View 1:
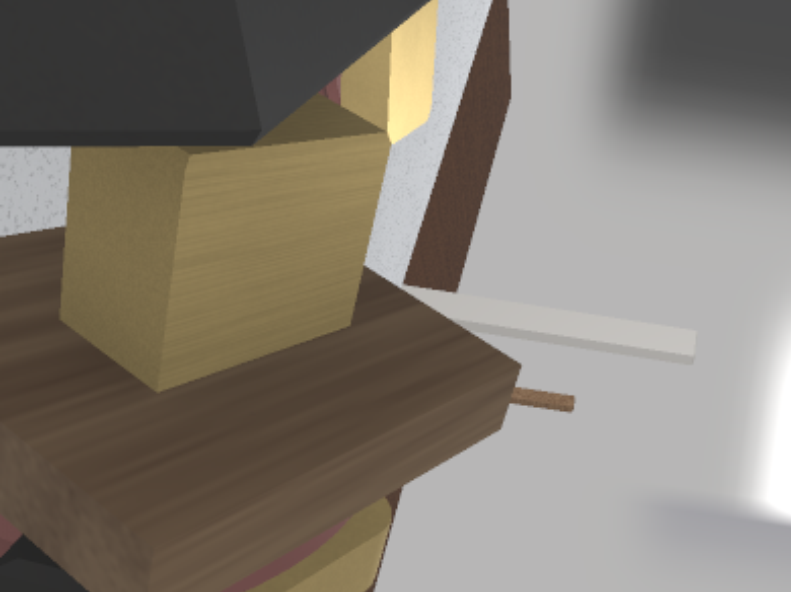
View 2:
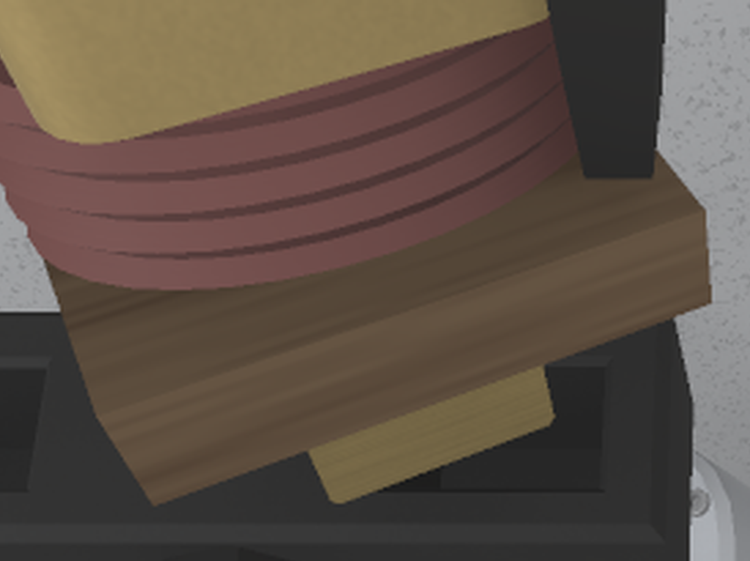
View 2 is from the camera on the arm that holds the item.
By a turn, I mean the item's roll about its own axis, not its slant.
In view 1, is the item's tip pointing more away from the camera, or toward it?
Toward
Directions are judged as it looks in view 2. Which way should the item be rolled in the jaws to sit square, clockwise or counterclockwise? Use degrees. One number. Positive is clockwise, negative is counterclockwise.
+29
